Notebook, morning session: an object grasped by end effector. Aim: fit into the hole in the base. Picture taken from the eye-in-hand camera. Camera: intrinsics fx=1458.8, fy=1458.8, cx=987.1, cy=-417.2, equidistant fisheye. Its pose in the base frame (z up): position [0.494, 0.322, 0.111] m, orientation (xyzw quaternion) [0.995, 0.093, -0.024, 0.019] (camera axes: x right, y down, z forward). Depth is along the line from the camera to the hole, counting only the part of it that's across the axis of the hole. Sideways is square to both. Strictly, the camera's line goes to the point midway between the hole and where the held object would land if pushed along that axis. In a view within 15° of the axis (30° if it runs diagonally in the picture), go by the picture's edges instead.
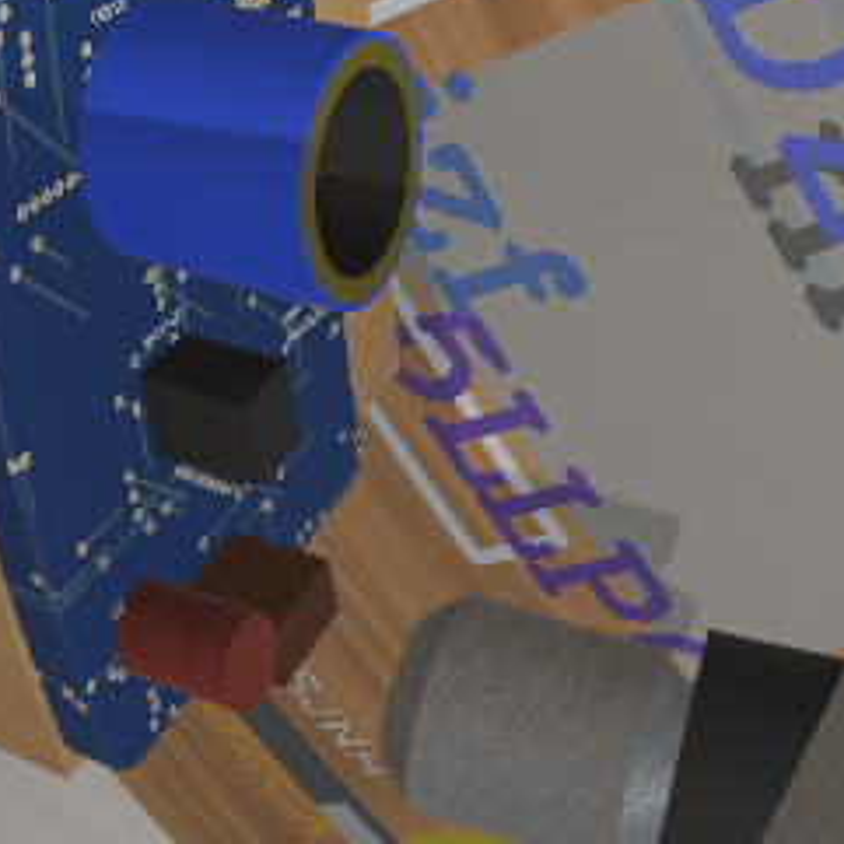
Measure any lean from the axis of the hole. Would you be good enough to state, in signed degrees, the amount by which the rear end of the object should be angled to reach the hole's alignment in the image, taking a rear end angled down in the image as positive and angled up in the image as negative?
-6°
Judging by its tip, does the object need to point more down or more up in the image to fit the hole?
down
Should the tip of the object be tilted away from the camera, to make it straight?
Yes
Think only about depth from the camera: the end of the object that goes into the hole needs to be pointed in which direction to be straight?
Away from the camera
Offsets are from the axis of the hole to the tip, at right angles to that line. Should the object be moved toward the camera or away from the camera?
away from the camera
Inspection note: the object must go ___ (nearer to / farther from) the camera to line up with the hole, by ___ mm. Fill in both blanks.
Farther from, 4.0 mm
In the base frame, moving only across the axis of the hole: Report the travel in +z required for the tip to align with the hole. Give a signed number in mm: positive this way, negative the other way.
-21.0
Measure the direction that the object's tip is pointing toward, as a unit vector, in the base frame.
[-1.00, 0.06, 0.06]
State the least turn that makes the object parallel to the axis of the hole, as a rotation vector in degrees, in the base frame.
[0, -3, 11]
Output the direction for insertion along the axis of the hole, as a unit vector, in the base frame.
[-0.99, -0.13, 0.00]
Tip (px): (406, 689)
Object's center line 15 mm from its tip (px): (695, 771)
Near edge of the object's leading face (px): (387, 701)
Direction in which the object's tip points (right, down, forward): [-0.97, -0.24, -0.02]
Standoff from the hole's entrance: 9.3 mm
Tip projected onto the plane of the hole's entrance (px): (247, 642)
